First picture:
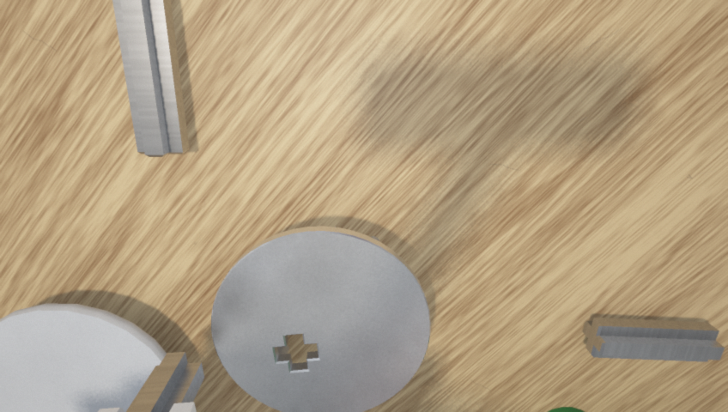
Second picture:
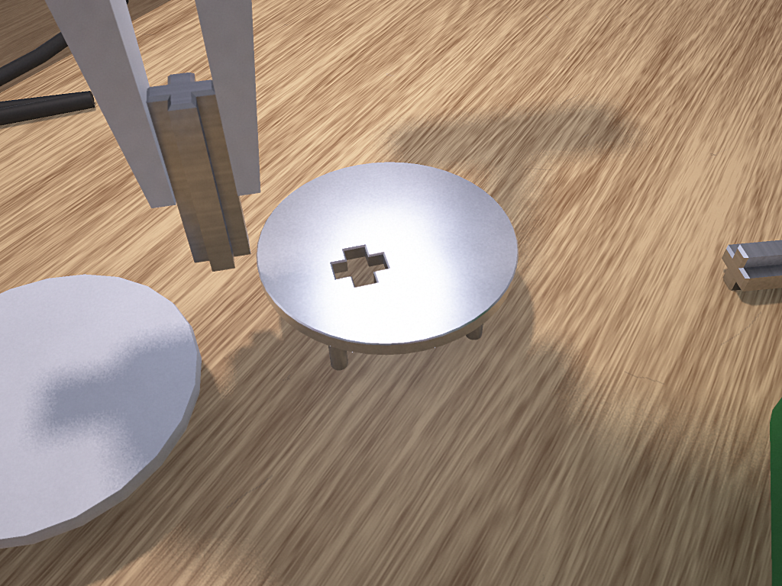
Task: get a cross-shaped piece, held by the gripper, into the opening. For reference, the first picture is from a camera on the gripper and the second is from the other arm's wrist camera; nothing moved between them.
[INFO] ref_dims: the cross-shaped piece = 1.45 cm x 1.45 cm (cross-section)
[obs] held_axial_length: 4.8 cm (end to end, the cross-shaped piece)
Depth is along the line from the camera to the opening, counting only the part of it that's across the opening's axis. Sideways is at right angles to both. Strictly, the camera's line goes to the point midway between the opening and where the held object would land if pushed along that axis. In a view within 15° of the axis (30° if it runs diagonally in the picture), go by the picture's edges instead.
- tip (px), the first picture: [181, 369]
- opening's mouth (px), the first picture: [296, 353]
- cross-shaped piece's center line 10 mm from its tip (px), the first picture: [169, 391]
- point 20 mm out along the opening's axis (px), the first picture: [288, 396]
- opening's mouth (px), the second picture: [360, 265]
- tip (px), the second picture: [222, 253]
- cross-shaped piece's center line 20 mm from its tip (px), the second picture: [207, 193]
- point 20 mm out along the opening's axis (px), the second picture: [356, 210]
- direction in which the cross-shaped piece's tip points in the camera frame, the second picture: [0.01, 0.69, 0.72]
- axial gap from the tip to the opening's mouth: 9.6 mm
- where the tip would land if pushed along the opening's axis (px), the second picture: [229, 278]
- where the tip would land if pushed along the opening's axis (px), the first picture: [191, 350]
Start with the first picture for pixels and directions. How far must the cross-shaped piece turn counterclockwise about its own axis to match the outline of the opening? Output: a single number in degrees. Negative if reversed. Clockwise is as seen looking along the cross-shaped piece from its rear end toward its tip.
2
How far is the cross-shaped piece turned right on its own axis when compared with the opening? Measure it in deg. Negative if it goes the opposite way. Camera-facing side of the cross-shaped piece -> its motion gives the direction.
2
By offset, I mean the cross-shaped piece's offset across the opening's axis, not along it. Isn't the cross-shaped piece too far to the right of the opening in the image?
No
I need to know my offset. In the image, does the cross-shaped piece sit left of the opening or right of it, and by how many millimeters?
Left of it, 34.0 mm
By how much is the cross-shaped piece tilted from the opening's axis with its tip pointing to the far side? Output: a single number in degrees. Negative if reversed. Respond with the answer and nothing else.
2
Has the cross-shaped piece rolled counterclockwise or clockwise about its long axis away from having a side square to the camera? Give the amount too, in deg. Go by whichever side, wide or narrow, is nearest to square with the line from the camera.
counterclockwise, 34°
